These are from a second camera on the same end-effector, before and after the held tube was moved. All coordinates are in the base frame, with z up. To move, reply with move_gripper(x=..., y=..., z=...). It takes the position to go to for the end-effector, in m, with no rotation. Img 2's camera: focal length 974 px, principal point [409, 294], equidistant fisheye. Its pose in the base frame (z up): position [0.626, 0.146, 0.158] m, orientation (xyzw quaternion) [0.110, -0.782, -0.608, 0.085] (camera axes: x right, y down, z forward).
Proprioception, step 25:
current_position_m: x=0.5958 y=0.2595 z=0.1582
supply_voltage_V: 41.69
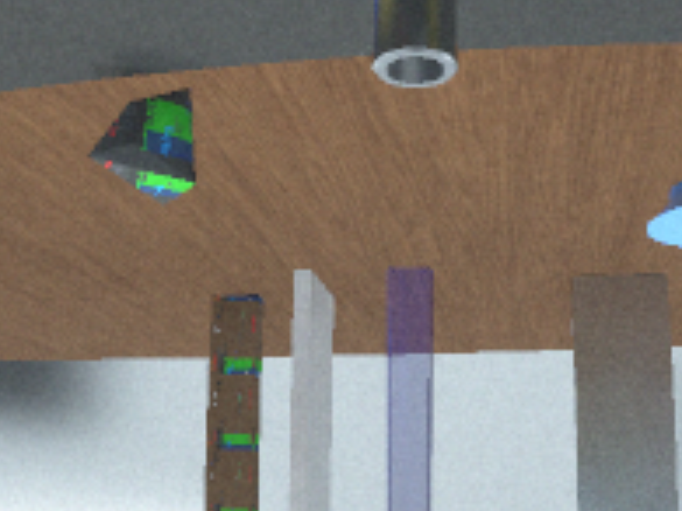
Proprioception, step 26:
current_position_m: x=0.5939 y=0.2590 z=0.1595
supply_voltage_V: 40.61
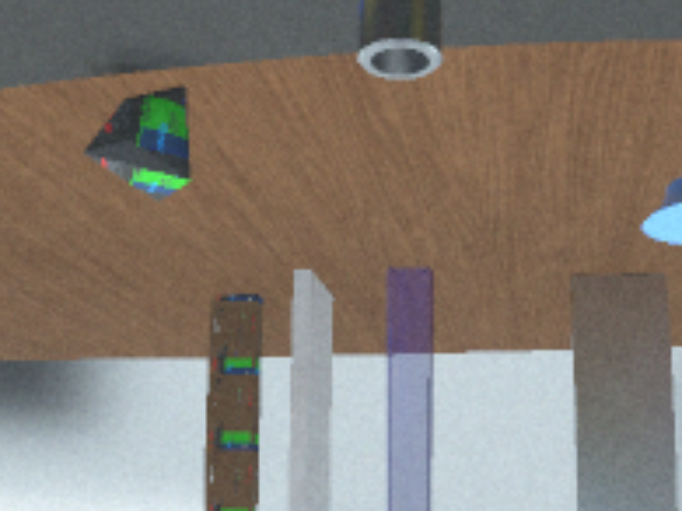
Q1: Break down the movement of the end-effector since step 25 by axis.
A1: x=-0.0019 y=-0.0005 z=0.0013

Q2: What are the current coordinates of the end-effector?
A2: x=0.5939 y=0.2590 z=0.1595
